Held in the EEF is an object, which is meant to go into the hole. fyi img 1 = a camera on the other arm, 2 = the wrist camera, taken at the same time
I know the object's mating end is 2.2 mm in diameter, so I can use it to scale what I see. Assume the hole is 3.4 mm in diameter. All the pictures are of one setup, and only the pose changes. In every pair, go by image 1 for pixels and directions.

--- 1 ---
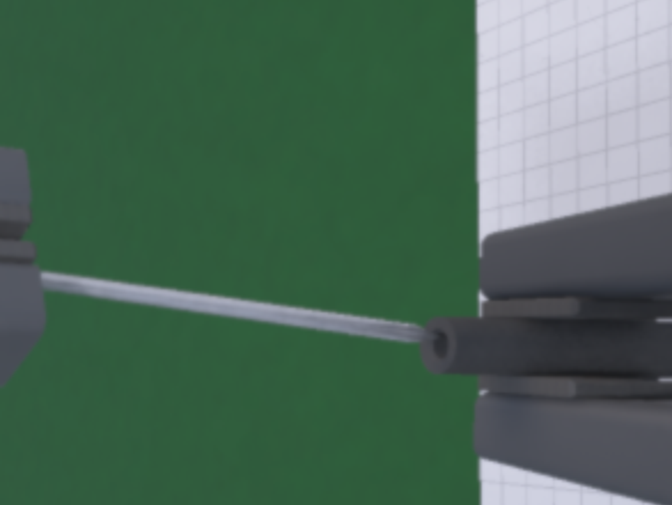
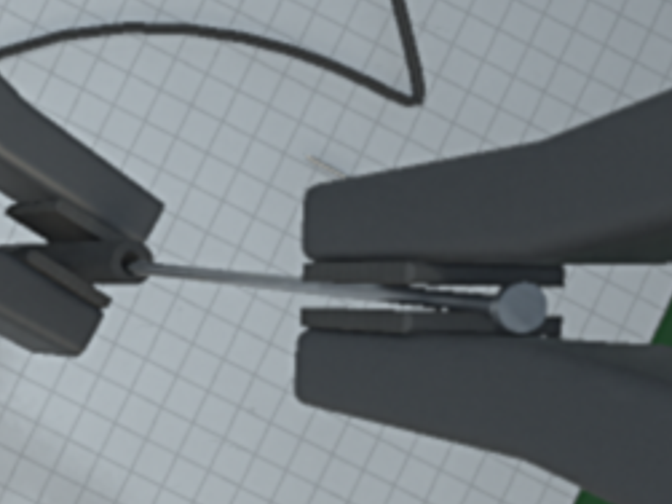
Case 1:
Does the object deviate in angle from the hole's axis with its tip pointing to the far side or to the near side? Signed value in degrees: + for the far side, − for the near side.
+5
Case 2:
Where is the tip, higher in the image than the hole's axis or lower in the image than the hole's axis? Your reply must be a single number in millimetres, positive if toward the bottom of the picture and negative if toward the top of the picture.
-1.0

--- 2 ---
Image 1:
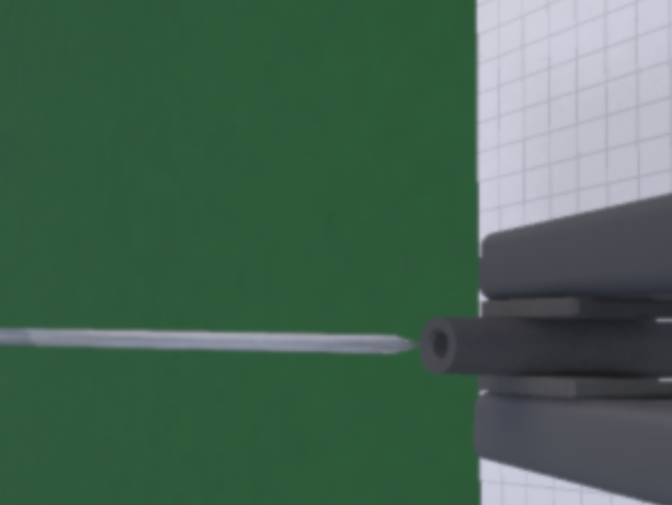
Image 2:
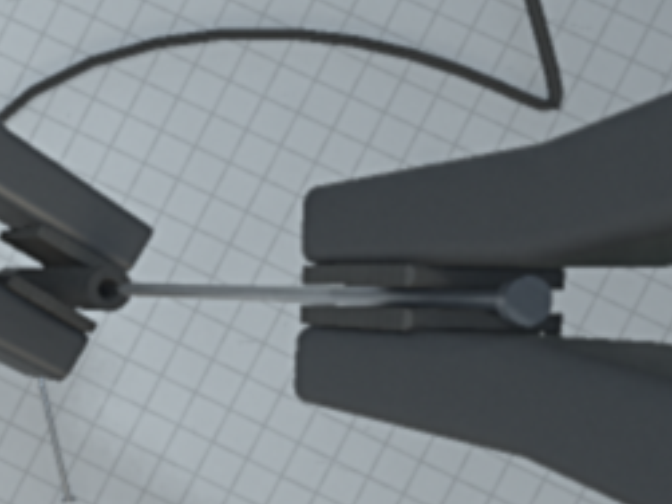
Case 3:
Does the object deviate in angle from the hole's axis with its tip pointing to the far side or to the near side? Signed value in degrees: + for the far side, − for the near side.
0
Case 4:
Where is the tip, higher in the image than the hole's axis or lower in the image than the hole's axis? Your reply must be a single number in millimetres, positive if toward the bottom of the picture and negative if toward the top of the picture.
0.0
